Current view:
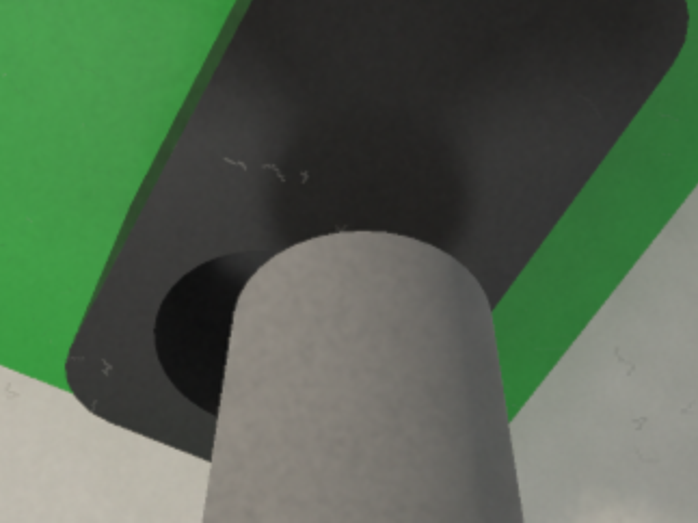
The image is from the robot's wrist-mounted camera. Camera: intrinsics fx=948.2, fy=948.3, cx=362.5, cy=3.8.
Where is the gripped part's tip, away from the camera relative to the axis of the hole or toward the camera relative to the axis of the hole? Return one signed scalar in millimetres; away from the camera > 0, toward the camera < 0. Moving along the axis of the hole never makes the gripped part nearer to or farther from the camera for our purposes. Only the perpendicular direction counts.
-15
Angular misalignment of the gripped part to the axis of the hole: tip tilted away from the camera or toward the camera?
toward
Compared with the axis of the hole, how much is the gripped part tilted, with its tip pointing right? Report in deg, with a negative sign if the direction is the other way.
-2
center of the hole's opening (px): (266, 343)
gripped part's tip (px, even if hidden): (363, 316)
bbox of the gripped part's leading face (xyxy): [254, 233, 471, 390]
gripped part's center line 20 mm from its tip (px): (363, 480)
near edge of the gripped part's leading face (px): (374, 233)
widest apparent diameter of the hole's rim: 225 px
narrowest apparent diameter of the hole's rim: 176 px
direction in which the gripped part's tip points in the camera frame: [0.00, -0.48, 0.88]
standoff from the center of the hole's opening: 11 mm
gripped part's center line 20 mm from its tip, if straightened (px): (359, 464)
